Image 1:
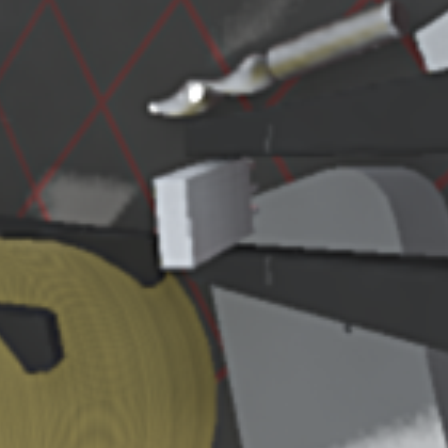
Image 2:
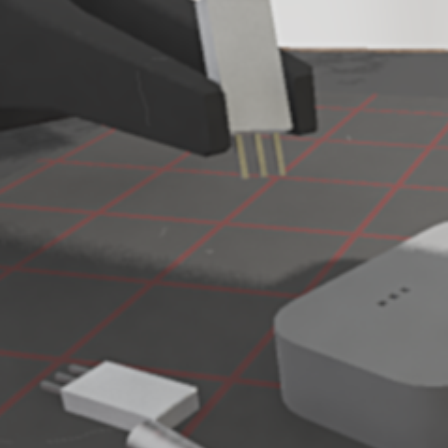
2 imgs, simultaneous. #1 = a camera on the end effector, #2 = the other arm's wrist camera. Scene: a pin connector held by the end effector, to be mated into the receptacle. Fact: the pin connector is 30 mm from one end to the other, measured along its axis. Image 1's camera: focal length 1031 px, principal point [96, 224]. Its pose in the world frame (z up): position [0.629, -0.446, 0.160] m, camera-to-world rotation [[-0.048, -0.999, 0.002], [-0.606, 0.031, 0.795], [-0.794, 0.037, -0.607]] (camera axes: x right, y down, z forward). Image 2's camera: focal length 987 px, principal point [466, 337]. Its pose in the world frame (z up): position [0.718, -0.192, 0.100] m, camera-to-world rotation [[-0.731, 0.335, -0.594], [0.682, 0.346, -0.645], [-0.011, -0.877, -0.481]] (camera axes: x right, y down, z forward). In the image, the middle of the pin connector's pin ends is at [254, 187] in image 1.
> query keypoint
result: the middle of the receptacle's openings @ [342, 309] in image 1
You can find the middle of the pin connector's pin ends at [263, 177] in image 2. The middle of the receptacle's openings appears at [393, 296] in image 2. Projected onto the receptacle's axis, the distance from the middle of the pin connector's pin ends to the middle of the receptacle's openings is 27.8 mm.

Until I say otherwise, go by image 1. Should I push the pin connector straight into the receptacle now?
Not yet. Swing the pin connector's back end 11 degrees toward the top of the picture and 22 degrees to the far side, pivoting on its tip. Roll it 16 degrees counterclockwise, as seen from its back end. Move the pin connector 21.1 mm toward the bottom of the picture and 8.0 mm to the far side. Then slide it straight in.
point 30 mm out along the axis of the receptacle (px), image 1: [219, 325]
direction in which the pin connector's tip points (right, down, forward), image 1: [0.48, -0.19, 0.86]
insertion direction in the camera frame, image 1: [0.79, -0.04, 0.61]
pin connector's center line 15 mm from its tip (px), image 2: [248, 89]
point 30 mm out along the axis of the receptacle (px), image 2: [386, 146]
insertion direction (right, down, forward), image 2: [0.01, 0.88, 0.48]
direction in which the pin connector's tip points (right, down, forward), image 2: [0.15, 0.98, 0.09]
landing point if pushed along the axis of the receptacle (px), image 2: [279, 320]
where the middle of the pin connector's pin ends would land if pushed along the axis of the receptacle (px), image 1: [368, 184]
